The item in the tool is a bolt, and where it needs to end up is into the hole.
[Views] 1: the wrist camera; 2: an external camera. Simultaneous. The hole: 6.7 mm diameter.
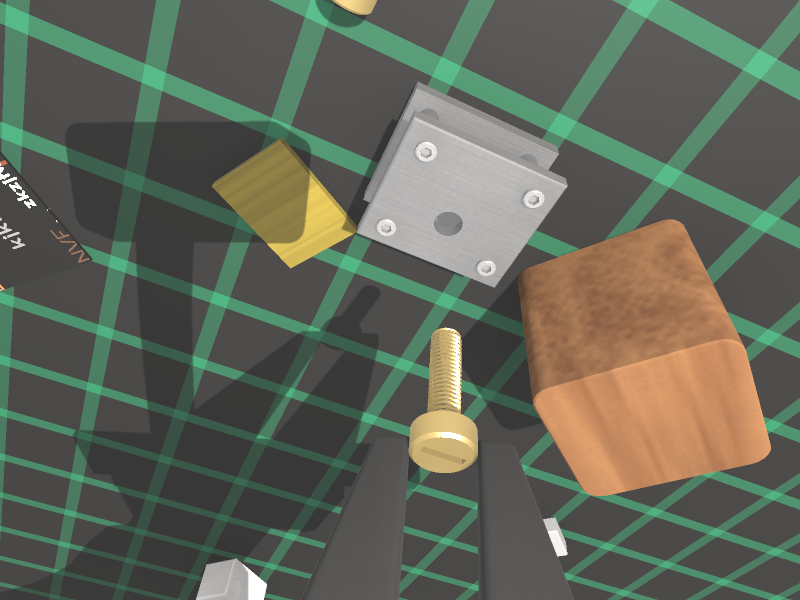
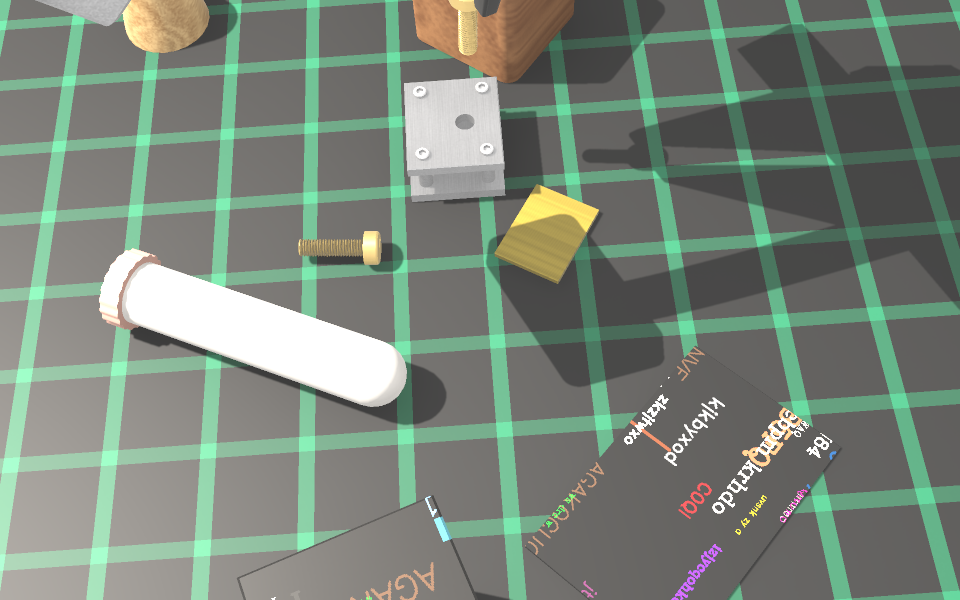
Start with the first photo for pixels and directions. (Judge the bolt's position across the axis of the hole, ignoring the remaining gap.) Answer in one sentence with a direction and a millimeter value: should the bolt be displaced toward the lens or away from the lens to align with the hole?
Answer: It should be displaced 3 mm toward the lens.
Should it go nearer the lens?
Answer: Yes
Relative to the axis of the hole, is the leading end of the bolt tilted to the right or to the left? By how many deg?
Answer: 1° right
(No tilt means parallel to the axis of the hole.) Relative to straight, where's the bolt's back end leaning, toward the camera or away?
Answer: It's leaning away from the camera.
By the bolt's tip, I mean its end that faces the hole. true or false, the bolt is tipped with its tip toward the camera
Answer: true
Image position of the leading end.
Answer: (446, 337)
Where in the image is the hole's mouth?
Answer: (448, 224)
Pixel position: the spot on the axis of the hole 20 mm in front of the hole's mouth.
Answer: (447, 277)
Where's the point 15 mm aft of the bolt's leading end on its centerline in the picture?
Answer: (444, 398)
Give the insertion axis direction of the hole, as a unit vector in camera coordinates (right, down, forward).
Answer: [0.06, -0.64, 0.76]
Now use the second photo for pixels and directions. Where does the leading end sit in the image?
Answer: (468, 48)
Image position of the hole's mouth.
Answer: (464, 121)
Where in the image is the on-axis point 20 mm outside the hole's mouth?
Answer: (462, 83)
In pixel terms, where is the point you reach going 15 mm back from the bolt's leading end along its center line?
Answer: (467, 14)
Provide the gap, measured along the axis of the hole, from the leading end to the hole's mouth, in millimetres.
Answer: 35
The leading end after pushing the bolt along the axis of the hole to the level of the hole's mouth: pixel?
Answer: (472, 118)
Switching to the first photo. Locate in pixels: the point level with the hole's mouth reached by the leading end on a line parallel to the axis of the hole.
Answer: (447, 234)
